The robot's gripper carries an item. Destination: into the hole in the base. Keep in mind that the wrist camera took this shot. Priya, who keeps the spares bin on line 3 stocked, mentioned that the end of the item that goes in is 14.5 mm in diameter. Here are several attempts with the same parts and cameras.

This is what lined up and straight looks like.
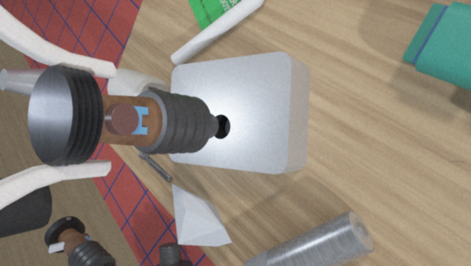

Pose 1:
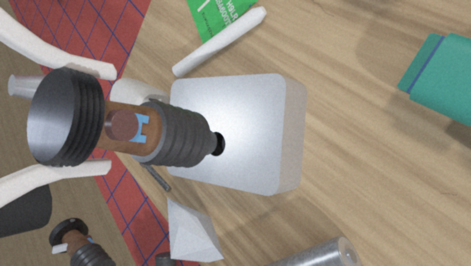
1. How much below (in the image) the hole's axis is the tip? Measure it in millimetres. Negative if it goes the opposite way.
-0.8
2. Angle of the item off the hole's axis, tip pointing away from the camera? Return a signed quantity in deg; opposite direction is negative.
+3
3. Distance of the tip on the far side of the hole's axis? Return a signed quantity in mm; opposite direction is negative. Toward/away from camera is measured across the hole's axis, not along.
-2.7
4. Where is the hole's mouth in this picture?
(215, 143)
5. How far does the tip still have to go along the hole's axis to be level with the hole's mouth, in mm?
10.5 mm

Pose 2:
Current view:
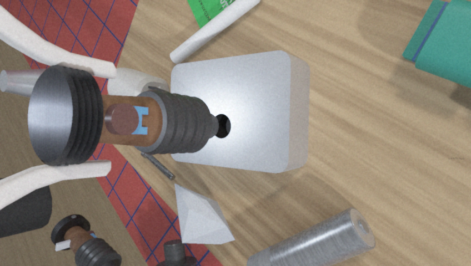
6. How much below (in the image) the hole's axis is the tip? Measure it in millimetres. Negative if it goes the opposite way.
0.0
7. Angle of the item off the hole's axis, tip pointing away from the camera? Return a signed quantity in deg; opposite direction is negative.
0
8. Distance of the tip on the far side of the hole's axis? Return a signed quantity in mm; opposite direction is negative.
-0.1
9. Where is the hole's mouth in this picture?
(221, 126)
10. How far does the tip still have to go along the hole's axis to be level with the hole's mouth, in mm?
11.2 mm
